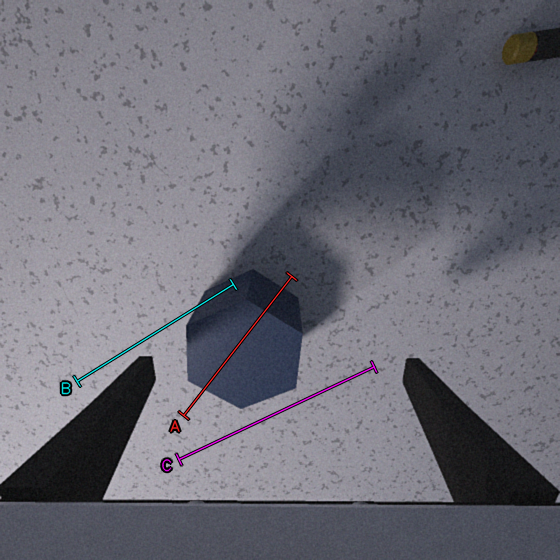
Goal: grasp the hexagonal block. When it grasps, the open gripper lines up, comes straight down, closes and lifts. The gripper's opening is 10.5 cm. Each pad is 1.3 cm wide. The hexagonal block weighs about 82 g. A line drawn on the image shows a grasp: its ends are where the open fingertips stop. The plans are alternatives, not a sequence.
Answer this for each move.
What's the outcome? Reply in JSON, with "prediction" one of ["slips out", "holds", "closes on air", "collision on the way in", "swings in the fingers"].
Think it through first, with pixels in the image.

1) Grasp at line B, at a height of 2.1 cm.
Open fingertips: (77, 381) and (233, 284)
Way in: a finger hits the hexagonal block at (234, 309).
Answer: {"prediction": "collision on the way in"}

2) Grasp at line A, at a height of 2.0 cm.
Open fingertips: (183, 415) and (291, 276)
Way in: clear.
The fingers overlap it by 1.9 cm from their tips.
Width at the pads: 5.1 cm
Once gripped, the pads press on it head-on.
Weight: about 82 g
Center of mass: (247, 336), 0.1 cm horizontally from the middle of where it's gripped
The pads can hold that.
Answer: {"prediction": "holds"}
